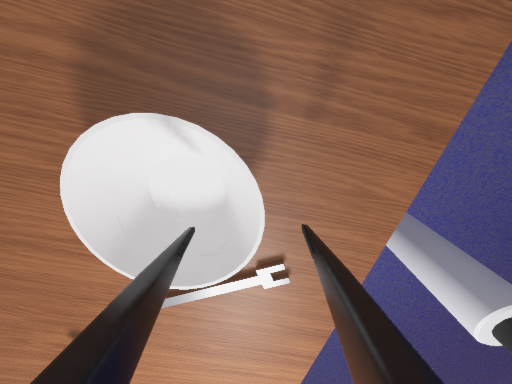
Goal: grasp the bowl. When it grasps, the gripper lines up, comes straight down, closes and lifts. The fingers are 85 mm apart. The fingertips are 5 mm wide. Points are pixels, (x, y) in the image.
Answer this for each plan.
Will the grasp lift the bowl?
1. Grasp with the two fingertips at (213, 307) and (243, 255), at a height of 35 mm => No
